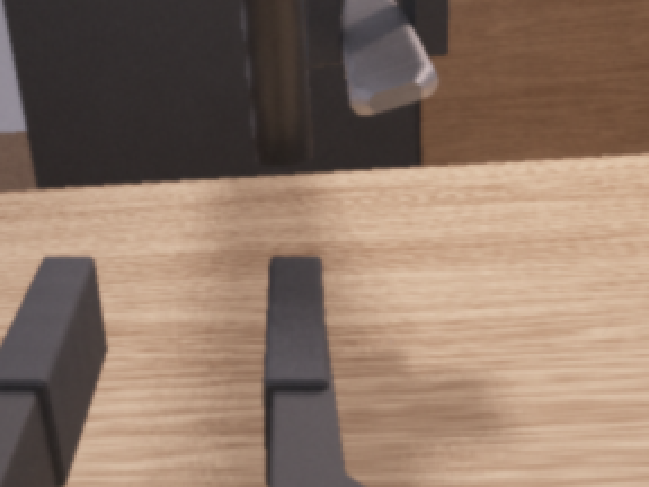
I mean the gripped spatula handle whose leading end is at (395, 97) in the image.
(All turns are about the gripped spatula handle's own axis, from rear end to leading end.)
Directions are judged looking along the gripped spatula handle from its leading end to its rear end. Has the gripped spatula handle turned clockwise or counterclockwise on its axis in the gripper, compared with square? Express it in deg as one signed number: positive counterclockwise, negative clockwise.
14.1

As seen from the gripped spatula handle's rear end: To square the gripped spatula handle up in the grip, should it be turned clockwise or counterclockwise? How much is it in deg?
14.1° counterclockwise

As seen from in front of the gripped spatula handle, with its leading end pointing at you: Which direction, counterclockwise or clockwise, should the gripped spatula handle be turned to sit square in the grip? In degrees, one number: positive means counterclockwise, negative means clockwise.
-14.1
